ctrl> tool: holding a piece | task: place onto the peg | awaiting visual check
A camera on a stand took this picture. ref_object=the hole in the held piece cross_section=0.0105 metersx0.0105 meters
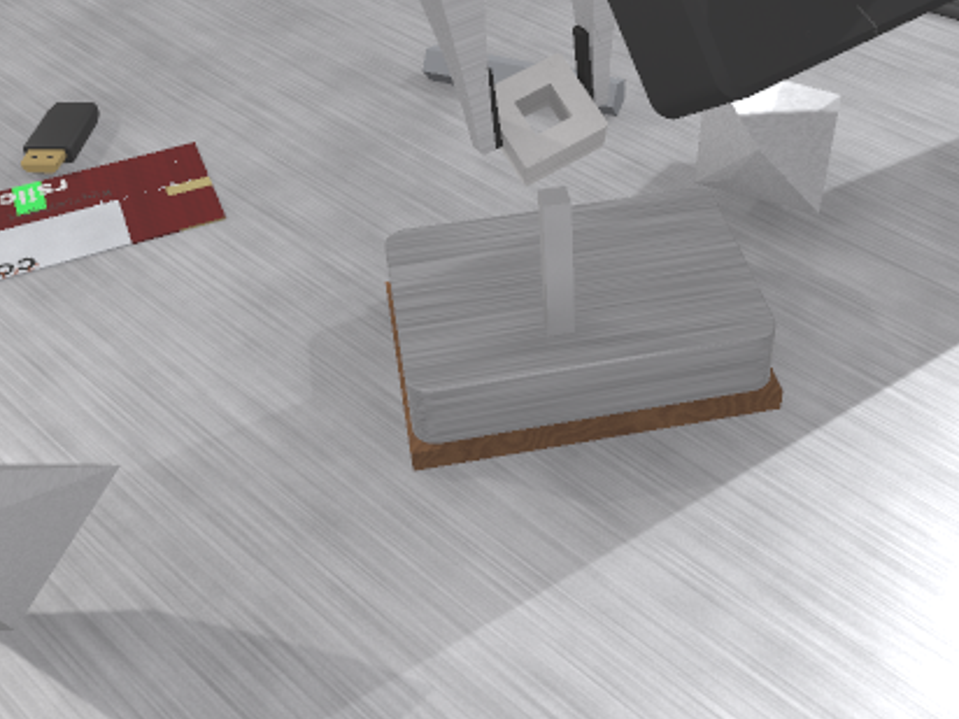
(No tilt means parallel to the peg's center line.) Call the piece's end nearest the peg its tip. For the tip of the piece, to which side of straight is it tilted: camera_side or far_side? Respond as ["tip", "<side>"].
["tip", "far_side"]
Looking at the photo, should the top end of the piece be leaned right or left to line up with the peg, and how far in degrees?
Left, 3.1°
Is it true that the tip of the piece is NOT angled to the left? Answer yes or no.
no
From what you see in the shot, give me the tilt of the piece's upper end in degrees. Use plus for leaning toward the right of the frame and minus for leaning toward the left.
3.1°
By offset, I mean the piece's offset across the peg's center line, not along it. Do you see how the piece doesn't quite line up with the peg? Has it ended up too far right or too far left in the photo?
It's ended up too far left.
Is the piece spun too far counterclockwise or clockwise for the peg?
Counterclockwise
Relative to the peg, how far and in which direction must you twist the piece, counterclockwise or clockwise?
Twist it 20.2° clockwise.
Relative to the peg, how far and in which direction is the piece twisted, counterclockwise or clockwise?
It's twisted 20.2° counterclockwise.
